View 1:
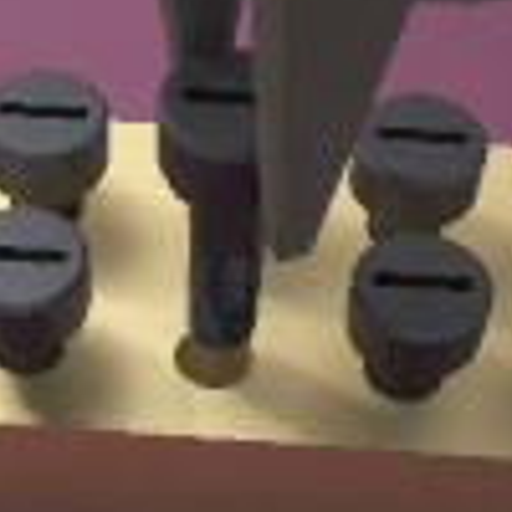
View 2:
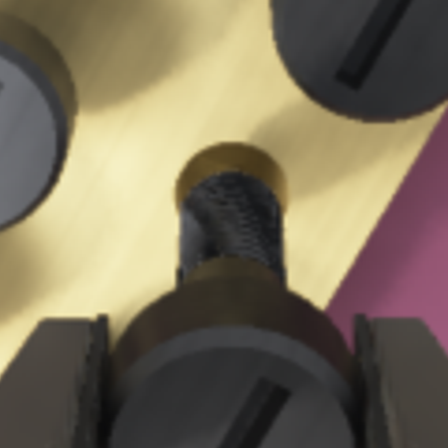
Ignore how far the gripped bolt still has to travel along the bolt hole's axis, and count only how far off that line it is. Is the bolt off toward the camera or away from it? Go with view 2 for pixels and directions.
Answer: toward

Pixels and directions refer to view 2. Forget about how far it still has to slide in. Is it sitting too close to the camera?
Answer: Yes
